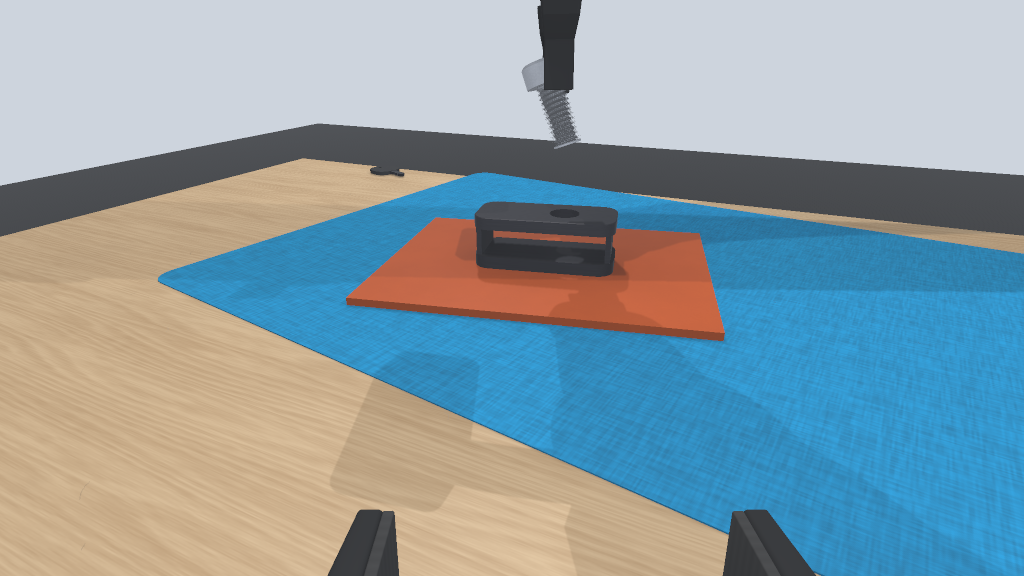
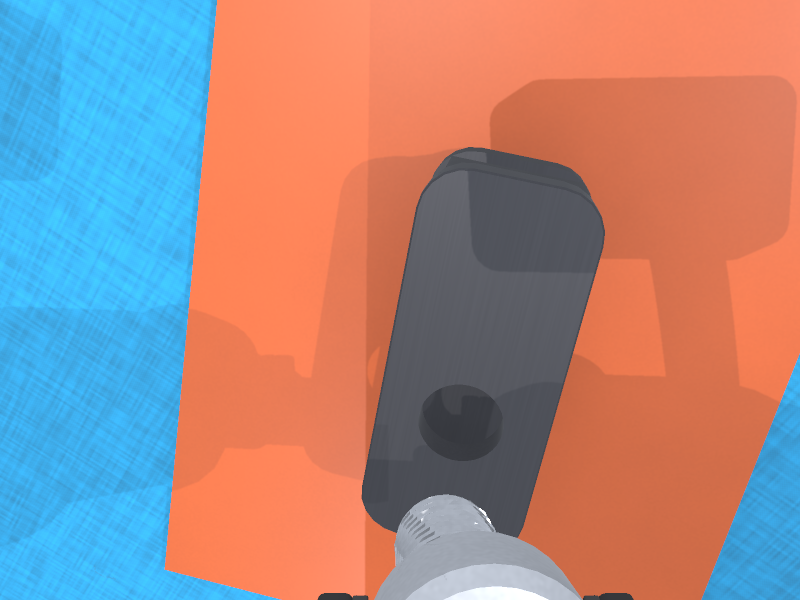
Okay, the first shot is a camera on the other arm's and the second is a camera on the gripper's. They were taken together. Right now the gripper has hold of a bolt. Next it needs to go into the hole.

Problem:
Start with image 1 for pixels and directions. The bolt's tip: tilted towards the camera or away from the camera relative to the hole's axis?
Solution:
towards
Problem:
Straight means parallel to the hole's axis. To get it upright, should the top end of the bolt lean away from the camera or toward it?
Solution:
toward
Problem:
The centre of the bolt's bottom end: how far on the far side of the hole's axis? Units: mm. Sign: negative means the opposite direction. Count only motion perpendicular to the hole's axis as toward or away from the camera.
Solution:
0.2
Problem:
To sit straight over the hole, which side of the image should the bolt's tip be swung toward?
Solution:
Left
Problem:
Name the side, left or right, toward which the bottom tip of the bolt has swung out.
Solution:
right
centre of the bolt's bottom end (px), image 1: (567, 144)
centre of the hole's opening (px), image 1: (564, 213)
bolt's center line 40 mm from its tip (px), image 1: (545, 71)
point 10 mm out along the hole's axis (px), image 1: (565, 196)
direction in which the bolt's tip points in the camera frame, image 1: [0.31, 0.93, 0.21]
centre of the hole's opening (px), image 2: (460, 423)
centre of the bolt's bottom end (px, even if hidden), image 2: (444, 543)
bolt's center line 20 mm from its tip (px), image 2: (460, 593)
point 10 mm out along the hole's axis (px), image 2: (457, 448)
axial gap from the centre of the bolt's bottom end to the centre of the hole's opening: 38.7 mm
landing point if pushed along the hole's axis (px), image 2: (461, 425)
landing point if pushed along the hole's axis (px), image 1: (565, 213)
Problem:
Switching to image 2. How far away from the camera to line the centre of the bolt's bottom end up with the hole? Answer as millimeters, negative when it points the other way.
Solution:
-0.5
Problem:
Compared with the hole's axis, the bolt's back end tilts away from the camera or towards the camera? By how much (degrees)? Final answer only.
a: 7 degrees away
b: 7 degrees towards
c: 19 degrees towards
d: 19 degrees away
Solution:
c
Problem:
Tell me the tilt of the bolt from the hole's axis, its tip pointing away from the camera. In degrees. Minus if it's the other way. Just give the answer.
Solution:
19
